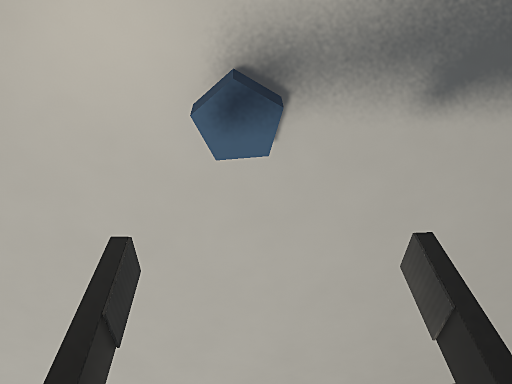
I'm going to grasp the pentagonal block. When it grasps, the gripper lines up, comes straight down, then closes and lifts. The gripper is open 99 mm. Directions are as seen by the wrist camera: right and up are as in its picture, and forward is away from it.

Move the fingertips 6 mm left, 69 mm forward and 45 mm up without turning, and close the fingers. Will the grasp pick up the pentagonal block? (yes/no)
no

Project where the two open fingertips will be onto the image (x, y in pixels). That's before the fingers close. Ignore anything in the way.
[167, 151] and [344, 150]

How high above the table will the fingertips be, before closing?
19 mm
